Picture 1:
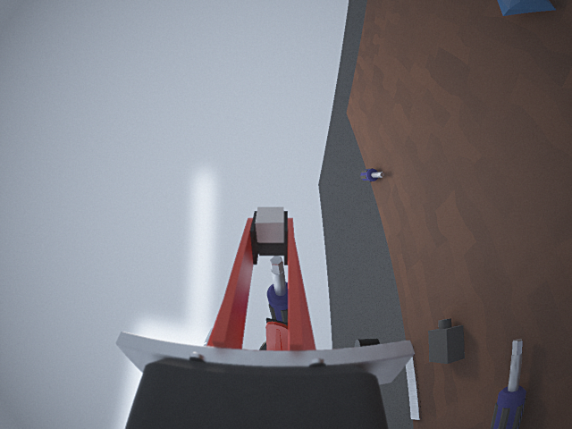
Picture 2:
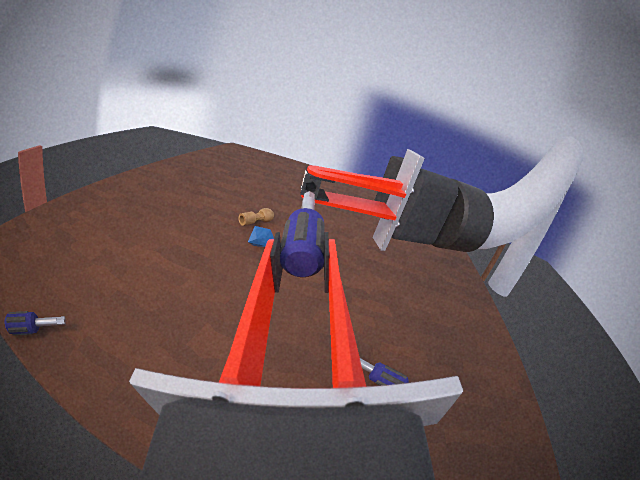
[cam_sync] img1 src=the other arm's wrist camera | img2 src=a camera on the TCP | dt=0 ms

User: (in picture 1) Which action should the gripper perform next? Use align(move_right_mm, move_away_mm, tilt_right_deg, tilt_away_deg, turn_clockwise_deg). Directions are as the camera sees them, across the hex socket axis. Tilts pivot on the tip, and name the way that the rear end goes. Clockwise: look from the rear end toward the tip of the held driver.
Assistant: align(-2.2, 0.0, -4, 0, 11)
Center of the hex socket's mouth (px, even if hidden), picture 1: (272, 247)
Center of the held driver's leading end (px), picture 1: (276, 260)
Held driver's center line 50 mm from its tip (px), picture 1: (282, 299)
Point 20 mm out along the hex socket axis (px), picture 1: (273, 268)
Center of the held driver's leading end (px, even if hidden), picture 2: (309, 196)
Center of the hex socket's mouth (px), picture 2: (310, 188)
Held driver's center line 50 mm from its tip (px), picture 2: (305, 232)
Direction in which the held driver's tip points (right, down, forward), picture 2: [0.02, -0.56, 0.83]
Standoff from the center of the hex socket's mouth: 11.7 mm
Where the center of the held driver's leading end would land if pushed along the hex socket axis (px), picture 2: (309, 190)
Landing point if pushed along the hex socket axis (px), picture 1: (275, 247)
